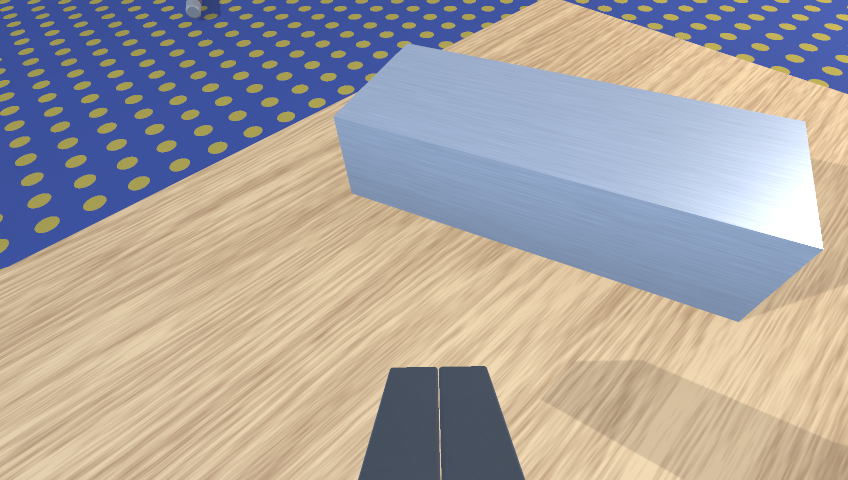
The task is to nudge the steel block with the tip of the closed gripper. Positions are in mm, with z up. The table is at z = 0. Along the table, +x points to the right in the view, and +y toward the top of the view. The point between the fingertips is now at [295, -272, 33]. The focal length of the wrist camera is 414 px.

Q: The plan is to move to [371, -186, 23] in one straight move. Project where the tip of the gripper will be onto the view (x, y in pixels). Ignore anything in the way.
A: [649, 152]

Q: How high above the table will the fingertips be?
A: 23 mm

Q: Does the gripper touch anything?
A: Yes.

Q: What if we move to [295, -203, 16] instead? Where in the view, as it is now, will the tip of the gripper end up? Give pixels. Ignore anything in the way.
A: [434, 206]

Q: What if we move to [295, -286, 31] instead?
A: [440, 467]

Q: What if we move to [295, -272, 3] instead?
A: [439, 430]

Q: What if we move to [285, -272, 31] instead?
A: [390, 395]

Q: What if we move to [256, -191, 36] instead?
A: [313, 140]
